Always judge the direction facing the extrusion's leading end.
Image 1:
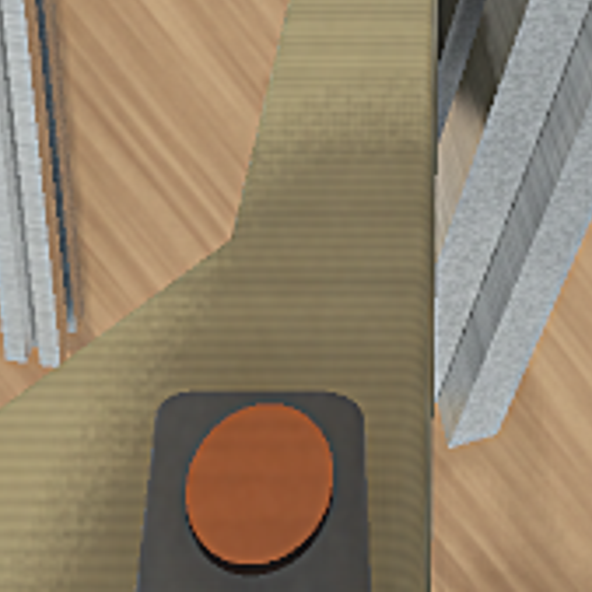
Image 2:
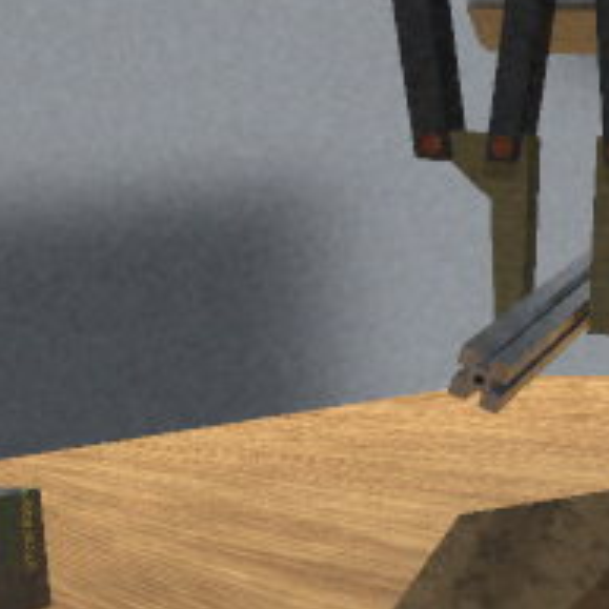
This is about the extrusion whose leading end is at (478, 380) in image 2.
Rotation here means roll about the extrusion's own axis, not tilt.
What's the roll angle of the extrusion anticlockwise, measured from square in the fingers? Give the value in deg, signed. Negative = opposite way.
-17

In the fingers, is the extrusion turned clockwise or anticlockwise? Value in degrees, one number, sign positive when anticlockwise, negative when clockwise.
-17
